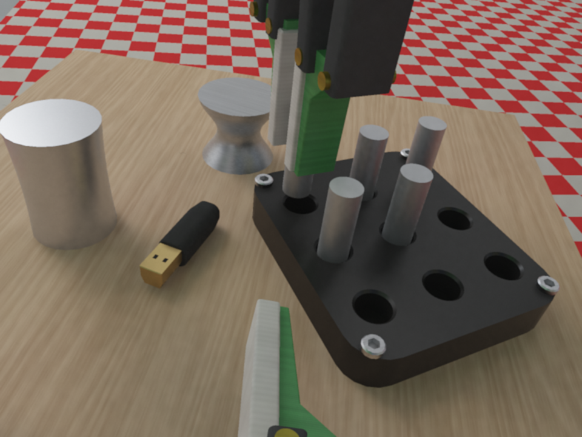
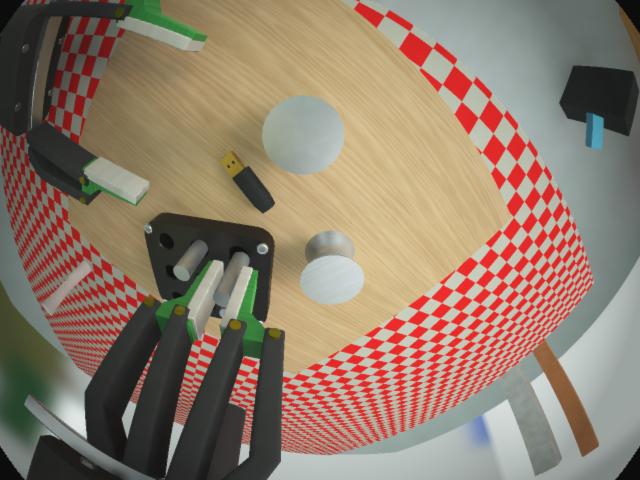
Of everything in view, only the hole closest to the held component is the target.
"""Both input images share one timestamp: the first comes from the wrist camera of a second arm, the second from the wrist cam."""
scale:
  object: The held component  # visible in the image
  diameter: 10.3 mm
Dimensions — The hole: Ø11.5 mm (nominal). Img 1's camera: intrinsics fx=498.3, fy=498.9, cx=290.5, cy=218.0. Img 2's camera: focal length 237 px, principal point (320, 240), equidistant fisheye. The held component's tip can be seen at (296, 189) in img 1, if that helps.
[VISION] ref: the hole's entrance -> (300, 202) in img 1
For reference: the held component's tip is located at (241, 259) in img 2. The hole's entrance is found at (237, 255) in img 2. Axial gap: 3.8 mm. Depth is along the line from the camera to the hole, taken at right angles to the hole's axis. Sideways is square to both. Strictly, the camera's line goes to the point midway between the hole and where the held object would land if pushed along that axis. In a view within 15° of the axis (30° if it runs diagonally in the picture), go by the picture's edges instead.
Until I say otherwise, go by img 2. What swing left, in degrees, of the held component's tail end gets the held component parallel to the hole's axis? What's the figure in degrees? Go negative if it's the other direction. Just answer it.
0

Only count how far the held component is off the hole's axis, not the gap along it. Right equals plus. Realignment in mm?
-2.8 mm

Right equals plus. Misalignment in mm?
2.8 mm

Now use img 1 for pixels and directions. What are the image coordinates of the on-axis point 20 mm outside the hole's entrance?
(307, 155)

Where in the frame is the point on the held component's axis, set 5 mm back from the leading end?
(298, 177)

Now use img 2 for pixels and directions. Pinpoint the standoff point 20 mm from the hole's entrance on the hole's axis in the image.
(227, 276)

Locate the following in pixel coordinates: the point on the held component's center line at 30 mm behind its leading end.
(224, 294)

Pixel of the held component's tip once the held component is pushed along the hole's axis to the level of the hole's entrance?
(242, 255)

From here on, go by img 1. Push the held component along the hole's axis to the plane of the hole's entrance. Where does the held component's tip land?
(295, 197)

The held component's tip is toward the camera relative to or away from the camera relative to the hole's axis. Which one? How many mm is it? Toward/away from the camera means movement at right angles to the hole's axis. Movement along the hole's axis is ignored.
Away, 2.5 mm

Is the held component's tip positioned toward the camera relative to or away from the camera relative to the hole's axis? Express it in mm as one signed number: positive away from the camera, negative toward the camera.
2.5
